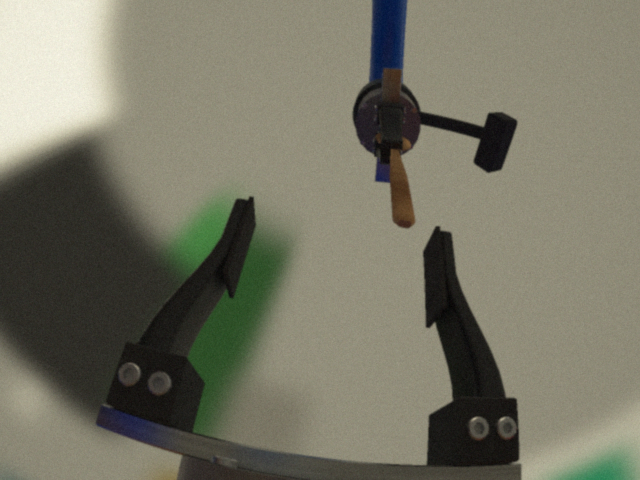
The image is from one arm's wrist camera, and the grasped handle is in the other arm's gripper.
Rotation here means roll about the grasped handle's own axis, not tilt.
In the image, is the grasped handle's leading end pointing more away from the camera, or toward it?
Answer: toward

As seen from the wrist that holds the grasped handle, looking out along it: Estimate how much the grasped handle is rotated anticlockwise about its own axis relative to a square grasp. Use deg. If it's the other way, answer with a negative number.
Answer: 8
